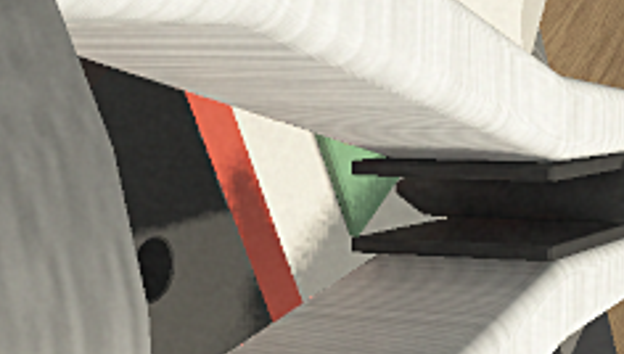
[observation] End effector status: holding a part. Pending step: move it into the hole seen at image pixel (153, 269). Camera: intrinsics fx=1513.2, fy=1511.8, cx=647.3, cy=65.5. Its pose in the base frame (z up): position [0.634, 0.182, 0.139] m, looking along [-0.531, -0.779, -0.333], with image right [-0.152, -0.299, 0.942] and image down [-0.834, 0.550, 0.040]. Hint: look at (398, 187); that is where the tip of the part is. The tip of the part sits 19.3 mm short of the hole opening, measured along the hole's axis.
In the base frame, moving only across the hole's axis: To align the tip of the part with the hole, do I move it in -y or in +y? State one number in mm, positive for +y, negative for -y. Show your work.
Move down in the image ≈ 12.5 mm, along [-0.74, 0.67, 0.00]
Move away from the camera ≈ -21.4 mm, along [-0.67, -0.74, 0.00]
y: 12.5 × 0.67 + -21.4 × -0.74 = 24.2 mm
Answer: +24.2
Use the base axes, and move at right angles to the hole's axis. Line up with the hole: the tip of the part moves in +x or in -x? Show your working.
Move down in the image ≈ 12.5 mm, along [-0.74, 0.67, 0.00]
Move away from the camera ≈ -21.4 mm, along [-0.67, -0.74, 0.00]
x: 12.5 × -0.74 + -21.4 × -0.67 = 5.1 mm
Answer: +x
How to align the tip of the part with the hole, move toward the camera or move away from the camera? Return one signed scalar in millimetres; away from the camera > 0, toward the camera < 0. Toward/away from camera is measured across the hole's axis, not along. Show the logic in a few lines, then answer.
Tip at (398, 187), hole at (153, 269)
Gap along the axis ≈ 19.3 mm
Pushed straight in, it lands at (268, 177)
Its miss has a component of 102.0 px away from the camera
Scale that way ≈ 4.77 px/mm
Offset = 102.0 / 4.77 = 21.4 mm
Answer: -21.4
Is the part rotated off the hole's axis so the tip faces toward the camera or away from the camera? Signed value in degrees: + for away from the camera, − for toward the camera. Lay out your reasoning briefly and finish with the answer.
If it were straight, the part would be seen about 62° from end-on
It's seen about 63° from end-on
Its tail end leans 63 - 62 = 1° away from the camera, so its tip points toward the camera
Answer: -1
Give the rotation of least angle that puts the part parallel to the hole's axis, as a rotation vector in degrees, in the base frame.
[-2, -1, 0]
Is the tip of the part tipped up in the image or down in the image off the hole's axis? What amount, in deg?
down, 2°
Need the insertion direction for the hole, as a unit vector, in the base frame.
[0.00, 0.00, -1.00]
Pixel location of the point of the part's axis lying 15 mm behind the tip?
(506, 191)
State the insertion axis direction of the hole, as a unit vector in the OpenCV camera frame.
[-0.94, -0.04, 0.33]
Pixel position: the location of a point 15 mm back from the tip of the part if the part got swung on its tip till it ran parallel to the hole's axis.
(505, 195)
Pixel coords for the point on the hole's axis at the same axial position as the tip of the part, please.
(295, 283)
